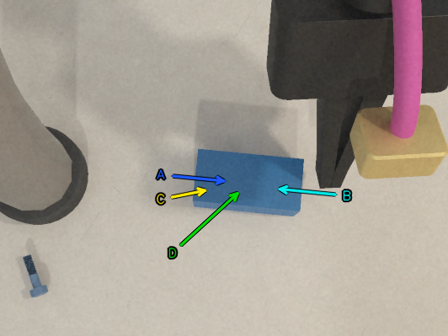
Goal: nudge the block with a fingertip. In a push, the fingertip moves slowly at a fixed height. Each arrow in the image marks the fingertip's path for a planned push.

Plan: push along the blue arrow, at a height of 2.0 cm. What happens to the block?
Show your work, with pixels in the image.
The push goes from (173, 176) to (223, 180).
In the image, it goes mostly right.
The center of mass is at (247, 183).
The push's line passes through the center of mass.
Pushing right, through the center of mass, slides it with almost no turn.
Answer: It slides along with almost no turn.
